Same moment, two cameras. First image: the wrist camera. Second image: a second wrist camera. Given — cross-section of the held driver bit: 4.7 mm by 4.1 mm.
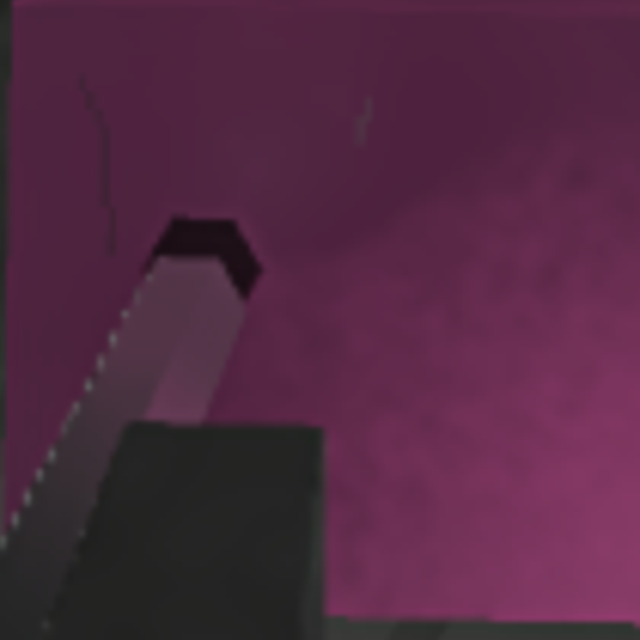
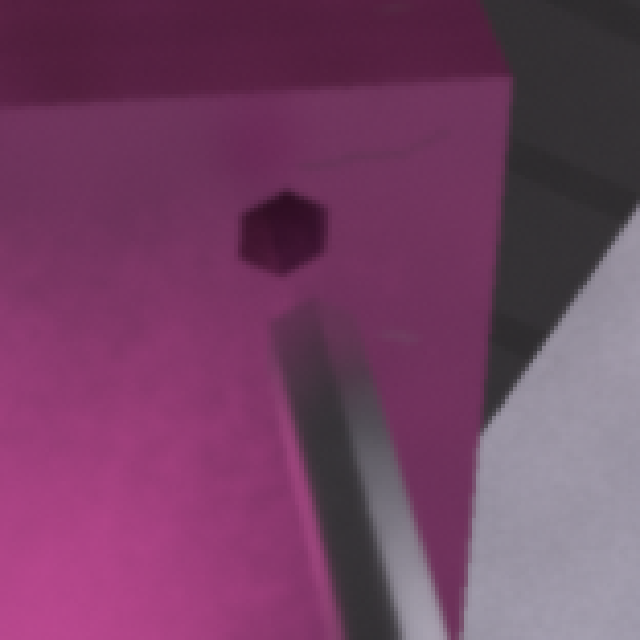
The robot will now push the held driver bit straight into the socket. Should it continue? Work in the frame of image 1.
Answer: Yes. It's lined up and straight, so push it straight in.
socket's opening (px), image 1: (202, 271)
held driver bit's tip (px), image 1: (188, 307)
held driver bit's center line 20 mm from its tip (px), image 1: (129, 431)
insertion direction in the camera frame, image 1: [0.00, -0.04, 1.00]
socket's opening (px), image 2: (283, 233)
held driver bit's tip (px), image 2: (309, 335)
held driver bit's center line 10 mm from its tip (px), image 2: (349, 490)
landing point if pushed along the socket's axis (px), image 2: (284, 236)
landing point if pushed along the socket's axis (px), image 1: (206, 270)
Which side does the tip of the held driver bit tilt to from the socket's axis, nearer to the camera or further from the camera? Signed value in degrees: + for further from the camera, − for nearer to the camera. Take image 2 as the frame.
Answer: 0
